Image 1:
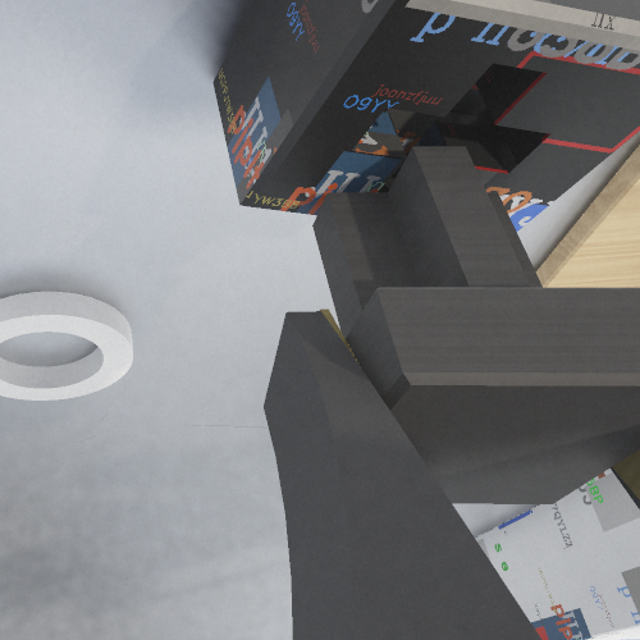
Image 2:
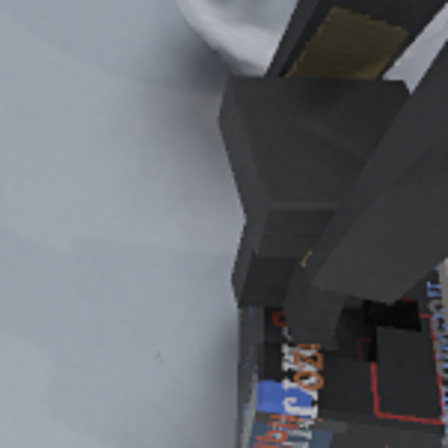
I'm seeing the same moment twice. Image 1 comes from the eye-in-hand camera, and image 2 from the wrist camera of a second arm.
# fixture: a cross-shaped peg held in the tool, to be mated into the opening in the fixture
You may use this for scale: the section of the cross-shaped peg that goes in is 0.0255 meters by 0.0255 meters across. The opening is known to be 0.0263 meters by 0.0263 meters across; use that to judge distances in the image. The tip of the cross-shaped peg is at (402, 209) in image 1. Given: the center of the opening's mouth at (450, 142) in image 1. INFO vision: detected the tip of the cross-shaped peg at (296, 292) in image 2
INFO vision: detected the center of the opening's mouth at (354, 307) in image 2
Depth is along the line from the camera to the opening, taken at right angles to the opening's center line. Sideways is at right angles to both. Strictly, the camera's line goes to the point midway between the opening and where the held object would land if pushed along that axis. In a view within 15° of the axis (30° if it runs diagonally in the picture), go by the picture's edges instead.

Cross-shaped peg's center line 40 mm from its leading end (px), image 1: (488, 444)
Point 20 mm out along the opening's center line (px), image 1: (499, 254)
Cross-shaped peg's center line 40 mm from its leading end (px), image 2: (341, 141)
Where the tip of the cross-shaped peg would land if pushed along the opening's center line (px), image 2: (294, 300)
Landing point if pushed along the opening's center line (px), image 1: (398, 198)
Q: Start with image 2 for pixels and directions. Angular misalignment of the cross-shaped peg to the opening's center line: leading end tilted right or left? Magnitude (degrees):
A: Left, 2°
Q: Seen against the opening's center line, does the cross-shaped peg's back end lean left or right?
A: Right
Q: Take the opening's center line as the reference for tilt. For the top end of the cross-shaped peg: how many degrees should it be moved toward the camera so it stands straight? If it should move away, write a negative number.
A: +3°
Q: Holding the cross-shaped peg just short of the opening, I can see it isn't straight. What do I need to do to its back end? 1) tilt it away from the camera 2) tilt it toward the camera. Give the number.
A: 2
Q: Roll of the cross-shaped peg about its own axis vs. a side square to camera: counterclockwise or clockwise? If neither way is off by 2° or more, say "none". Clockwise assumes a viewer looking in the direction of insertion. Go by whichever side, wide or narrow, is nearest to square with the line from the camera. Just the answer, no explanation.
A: Counterclockwise
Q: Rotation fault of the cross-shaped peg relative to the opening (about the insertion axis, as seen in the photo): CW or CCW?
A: CCW
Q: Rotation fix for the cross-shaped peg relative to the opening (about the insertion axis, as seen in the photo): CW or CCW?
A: CW
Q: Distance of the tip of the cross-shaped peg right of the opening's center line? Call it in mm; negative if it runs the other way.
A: -11.8
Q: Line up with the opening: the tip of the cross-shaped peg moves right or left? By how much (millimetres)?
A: Right, 11.8 mm
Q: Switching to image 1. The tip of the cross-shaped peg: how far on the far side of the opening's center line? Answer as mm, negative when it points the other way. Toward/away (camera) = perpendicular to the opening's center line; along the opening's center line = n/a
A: 8.2
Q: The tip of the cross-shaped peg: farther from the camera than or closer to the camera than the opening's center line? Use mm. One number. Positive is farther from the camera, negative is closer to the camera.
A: 8.2
